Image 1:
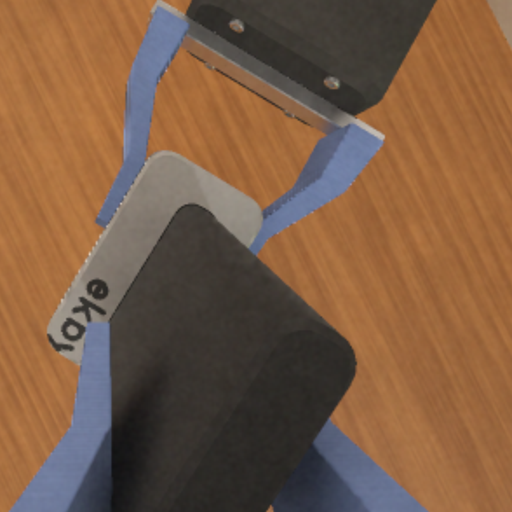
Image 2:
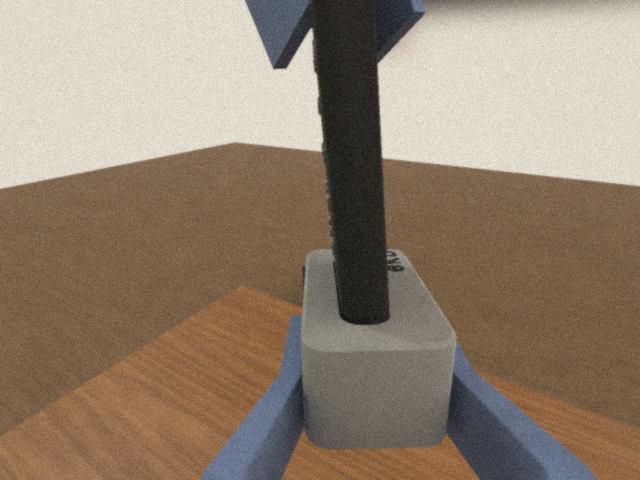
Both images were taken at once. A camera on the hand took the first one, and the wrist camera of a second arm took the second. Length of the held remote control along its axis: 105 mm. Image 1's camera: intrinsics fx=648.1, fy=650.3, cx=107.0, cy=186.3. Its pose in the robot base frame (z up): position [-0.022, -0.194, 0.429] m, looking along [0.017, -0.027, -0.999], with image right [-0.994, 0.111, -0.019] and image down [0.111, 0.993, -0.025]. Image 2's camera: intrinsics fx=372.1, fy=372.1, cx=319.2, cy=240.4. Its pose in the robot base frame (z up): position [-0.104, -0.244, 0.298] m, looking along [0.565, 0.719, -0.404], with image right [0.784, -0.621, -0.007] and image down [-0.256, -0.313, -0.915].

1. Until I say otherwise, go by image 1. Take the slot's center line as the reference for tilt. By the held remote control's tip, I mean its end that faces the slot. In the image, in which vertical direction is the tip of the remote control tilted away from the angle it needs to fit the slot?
Up

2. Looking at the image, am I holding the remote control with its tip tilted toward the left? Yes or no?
Yes

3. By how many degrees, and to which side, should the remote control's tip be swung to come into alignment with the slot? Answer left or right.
4 degrees, right

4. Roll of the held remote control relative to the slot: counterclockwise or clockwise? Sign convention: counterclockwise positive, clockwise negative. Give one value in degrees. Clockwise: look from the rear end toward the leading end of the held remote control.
0

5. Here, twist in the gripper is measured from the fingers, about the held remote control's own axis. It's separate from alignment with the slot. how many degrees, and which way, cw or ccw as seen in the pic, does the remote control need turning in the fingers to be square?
32° ccw

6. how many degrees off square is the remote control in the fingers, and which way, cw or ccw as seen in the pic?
32° cw

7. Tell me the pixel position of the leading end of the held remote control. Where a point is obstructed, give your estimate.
(161, 278)

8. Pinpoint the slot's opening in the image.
(161, 278)

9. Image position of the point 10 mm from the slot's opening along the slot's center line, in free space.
(162, 286)

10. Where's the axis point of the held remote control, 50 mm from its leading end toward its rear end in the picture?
(182, 337)

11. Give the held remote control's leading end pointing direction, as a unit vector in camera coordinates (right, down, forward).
[-0.01, -0.11, 0.99]

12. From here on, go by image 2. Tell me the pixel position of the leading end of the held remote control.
(358, 282)

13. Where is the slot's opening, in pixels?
(357, 284)

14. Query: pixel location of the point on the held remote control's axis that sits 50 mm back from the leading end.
(345, 116)

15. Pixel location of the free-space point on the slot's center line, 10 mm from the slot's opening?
(357, 254)

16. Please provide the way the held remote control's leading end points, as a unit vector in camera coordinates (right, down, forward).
[0.10, 0.95, 0.31]

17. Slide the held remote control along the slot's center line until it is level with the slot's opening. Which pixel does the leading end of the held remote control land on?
(358, 284)

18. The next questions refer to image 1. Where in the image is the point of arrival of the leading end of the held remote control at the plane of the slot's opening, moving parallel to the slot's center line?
(161, 278)
